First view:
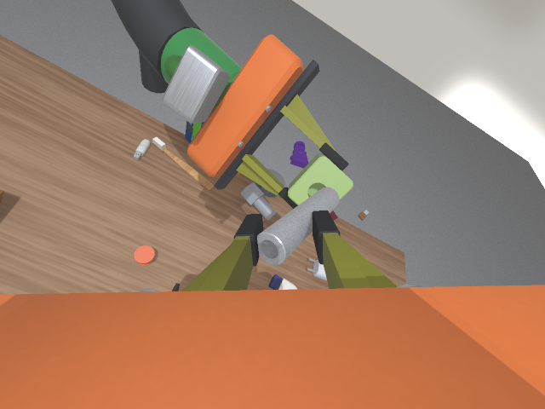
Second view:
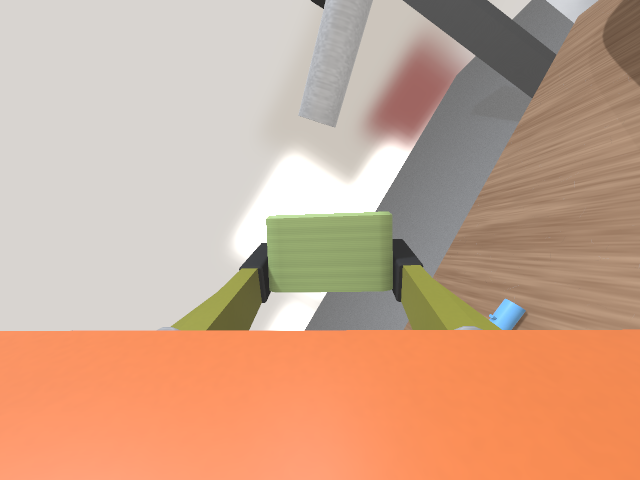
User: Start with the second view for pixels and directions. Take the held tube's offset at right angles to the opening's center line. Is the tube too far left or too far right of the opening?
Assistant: left

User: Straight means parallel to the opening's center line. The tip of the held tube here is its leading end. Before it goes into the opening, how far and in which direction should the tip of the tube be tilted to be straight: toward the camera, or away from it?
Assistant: 18° toward the camera

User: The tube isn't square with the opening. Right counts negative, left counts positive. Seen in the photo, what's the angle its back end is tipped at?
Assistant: -19°

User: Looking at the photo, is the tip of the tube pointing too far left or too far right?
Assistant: It's pointing too far left.

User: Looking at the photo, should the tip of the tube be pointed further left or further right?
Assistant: It should be pointed further right.
